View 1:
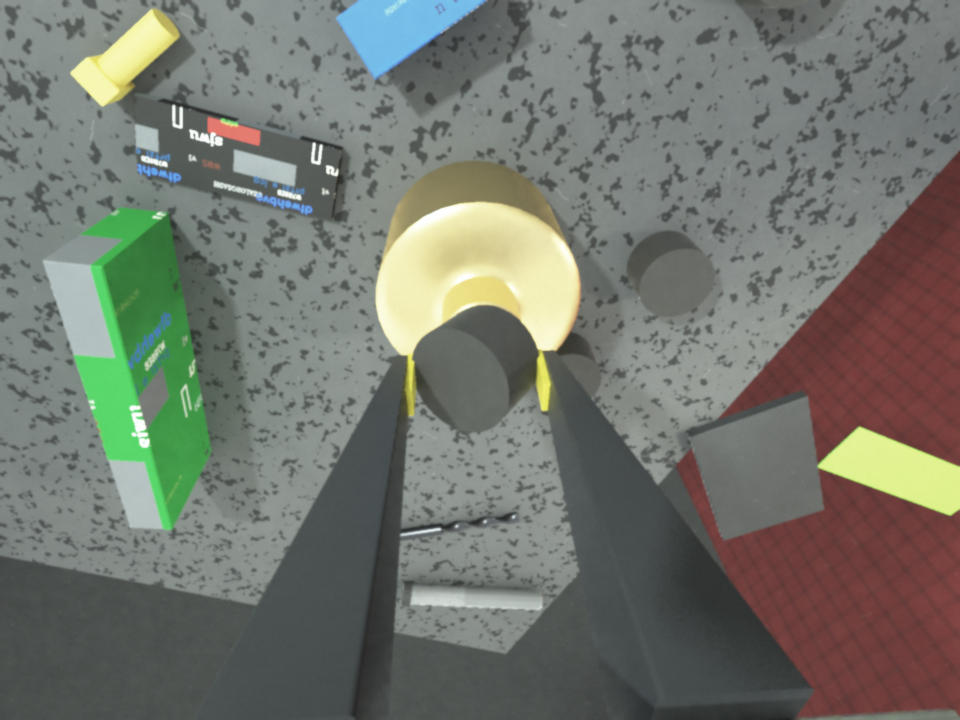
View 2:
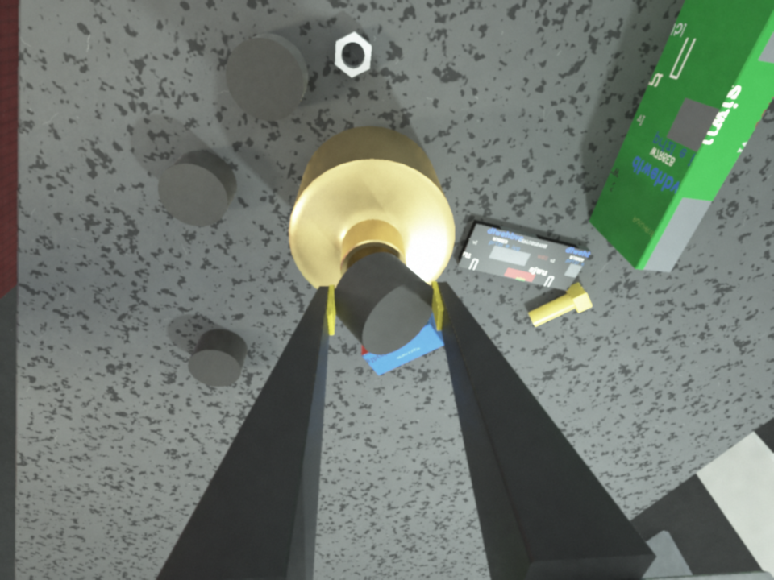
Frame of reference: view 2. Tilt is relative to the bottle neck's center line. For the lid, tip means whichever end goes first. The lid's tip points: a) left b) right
a

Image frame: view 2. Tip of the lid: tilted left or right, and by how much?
Left by 33°

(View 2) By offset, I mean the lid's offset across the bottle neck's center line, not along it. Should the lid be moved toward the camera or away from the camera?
toward the camera

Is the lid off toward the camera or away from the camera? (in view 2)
away from the camera

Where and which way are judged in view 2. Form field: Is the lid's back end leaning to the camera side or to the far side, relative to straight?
The back end leans 8° to the far side.

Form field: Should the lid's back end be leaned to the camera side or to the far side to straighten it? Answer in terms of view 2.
The back end should be leaned 8° to the camera side.

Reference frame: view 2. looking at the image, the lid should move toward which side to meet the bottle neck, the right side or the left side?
the right side

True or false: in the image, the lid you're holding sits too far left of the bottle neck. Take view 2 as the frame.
True

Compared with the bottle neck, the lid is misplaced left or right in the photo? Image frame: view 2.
Left
